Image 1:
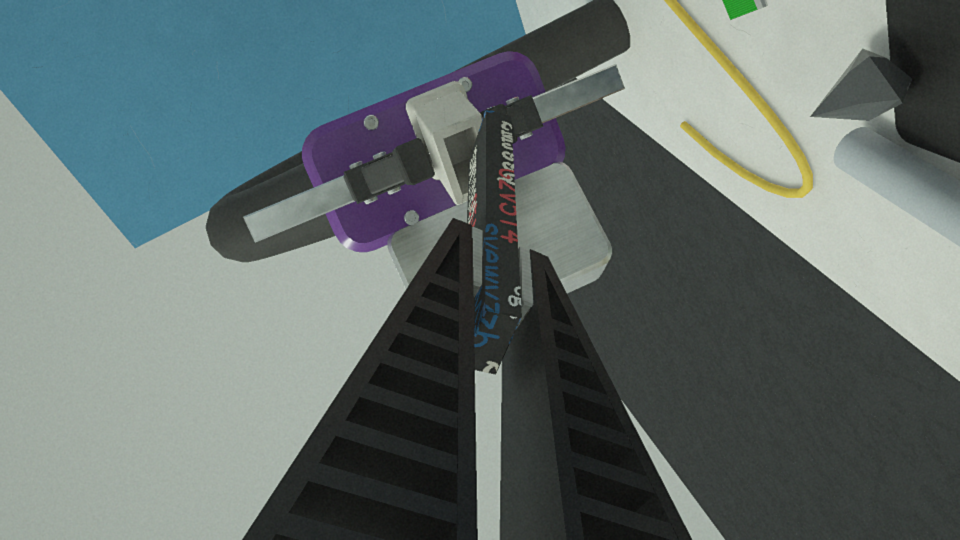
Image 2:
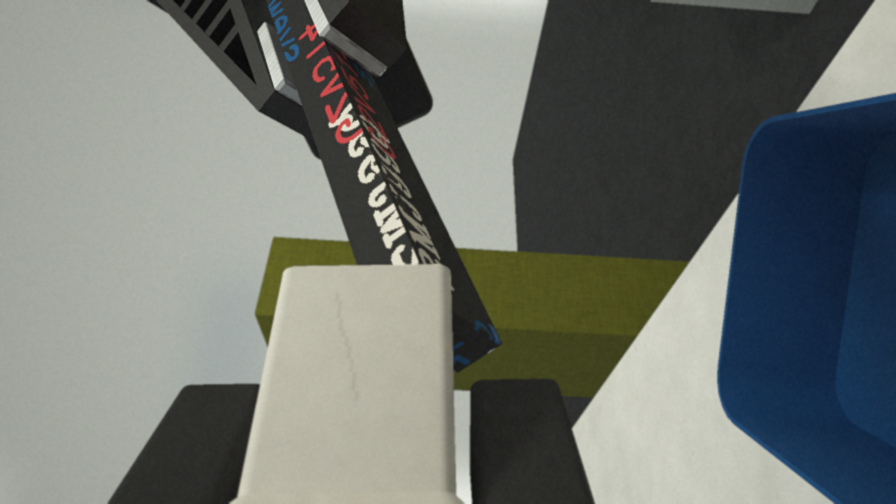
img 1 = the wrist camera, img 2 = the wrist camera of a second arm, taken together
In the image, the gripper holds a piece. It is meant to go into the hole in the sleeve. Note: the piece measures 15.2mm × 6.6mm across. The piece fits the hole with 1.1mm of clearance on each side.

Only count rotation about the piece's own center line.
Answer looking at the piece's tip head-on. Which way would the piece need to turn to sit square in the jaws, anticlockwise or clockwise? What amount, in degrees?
anticlockwise, 10°
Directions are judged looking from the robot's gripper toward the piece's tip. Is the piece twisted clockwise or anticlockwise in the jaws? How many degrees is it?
anticlockwise, 10°
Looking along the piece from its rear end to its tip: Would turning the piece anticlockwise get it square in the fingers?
no
